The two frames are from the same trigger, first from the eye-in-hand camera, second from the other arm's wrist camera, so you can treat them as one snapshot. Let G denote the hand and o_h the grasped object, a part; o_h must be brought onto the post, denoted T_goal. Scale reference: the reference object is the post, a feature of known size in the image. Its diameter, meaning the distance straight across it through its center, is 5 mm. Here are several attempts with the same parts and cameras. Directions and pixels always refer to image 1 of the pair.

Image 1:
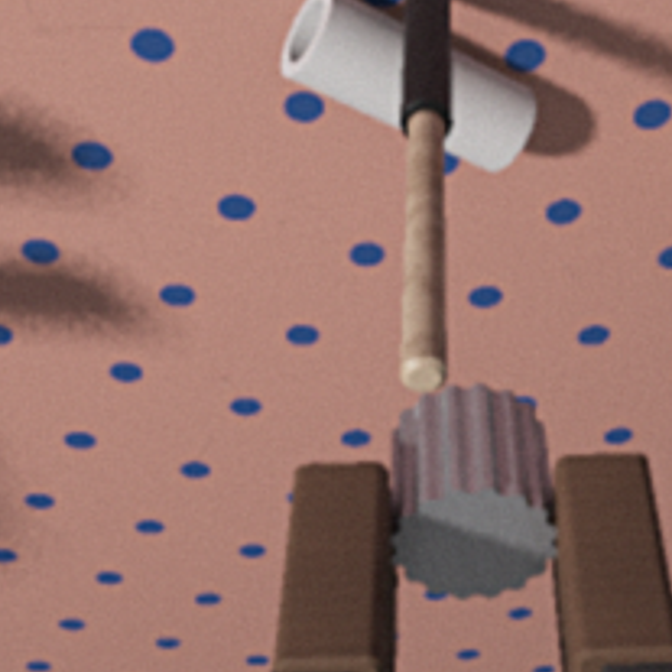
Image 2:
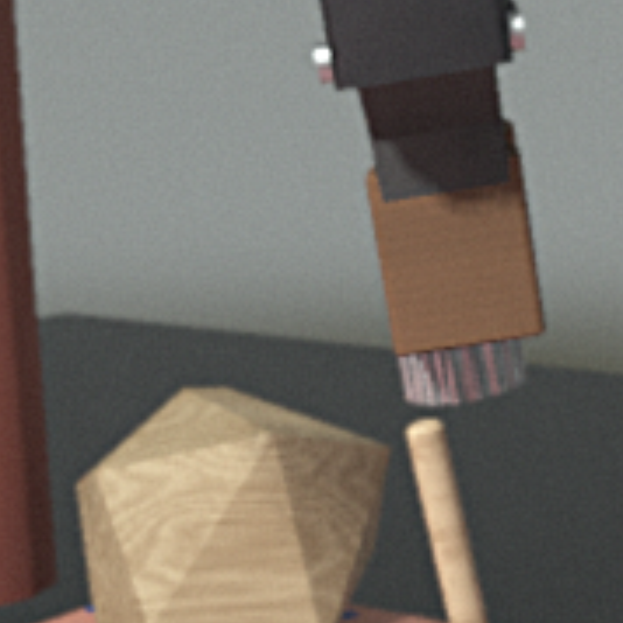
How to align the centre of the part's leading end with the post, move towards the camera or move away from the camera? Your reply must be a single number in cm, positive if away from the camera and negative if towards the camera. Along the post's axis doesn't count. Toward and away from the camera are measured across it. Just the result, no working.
-0.64

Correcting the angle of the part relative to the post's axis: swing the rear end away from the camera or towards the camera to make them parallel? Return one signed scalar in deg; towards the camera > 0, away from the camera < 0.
+2

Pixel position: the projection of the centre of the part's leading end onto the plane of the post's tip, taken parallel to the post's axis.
[468, 422]

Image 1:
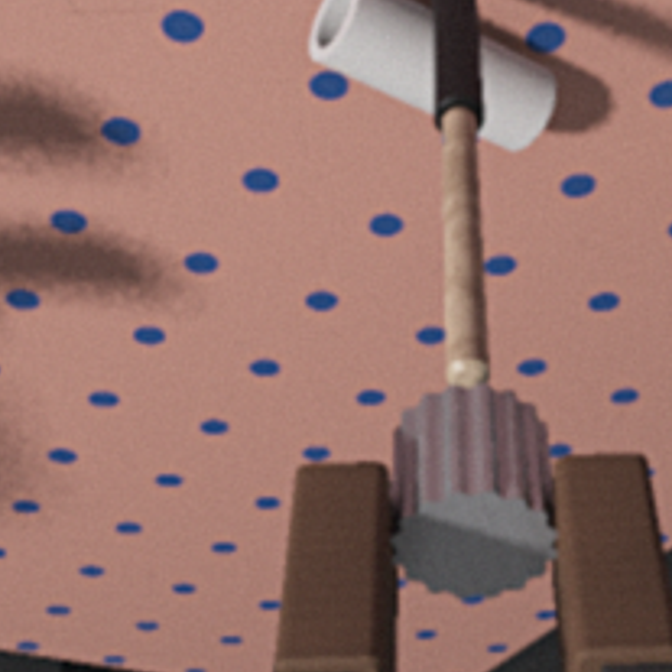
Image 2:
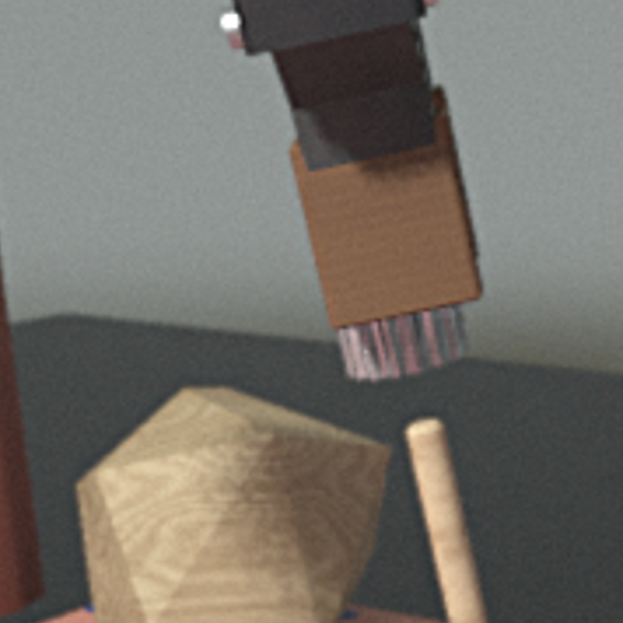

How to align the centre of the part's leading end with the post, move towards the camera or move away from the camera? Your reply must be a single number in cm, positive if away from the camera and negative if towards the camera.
0.00

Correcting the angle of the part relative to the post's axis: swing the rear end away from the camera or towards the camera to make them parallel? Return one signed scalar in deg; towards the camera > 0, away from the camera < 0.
0

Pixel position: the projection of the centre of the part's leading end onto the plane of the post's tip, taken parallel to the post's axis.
[468, 380]
